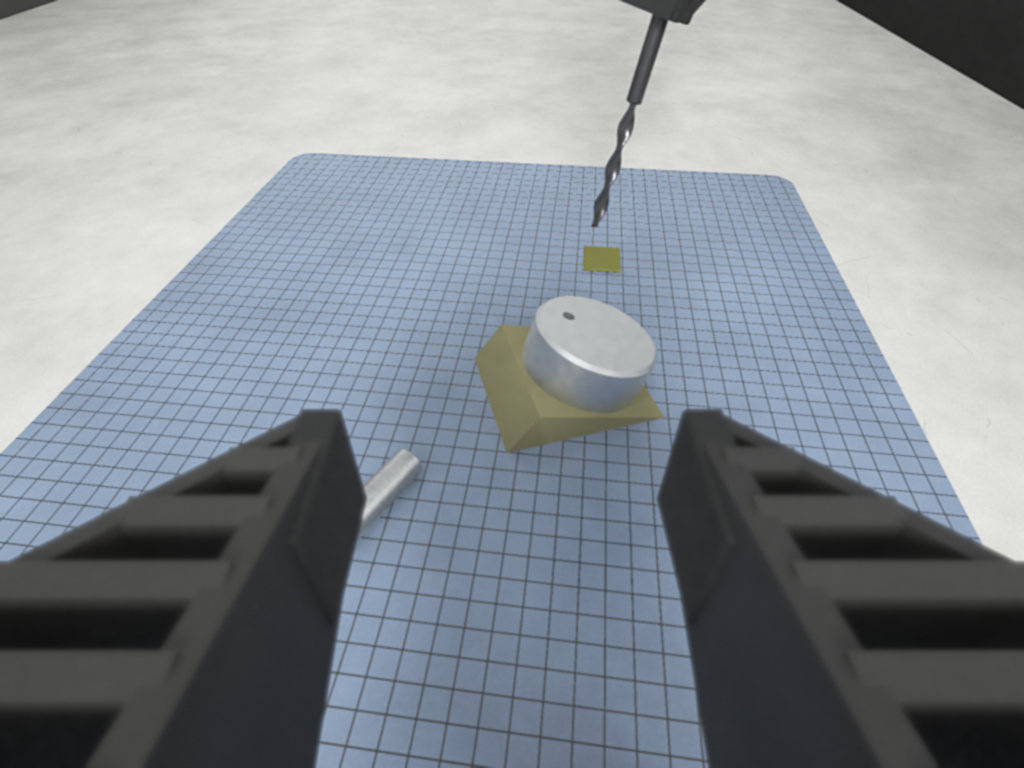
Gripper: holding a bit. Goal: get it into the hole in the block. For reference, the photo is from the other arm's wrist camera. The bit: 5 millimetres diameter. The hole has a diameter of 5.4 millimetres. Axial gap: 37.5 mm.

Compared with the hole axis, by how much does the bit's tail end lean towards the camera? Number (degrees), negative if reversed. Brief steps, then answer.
If it were straight, the bit would be seen about 70° from end-on
It's seen about 73° from end-on
Its tail end leans 73 - 70 = 3° farther from the camera, so its leading end points closer to the camera
Answer: -3
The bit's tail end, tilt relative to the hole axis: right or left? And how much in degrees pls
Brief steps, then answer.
Leading end at (594, 225)
50 mm back along its center line: (645, 66)
If it were straight, that would be at (658, 71)
The difference has a component of 14.4 px left
At about 3.36 px/mm, that's 14.4 / 3.36 = 4.3 mm
Its tail end leans asin(4.3 / 50) = 5° that way, so its leading end points right
Answer: 5° left
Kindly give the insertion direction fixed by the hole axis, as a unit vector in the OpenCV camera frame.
[-0.28, 0.73, 0.62]
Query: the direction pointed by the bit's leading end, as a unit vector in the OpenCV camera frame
[-0.21, 0.79, 0.58]
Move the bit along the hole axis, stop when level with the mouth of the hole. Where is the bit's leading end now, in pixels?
(559, 312)
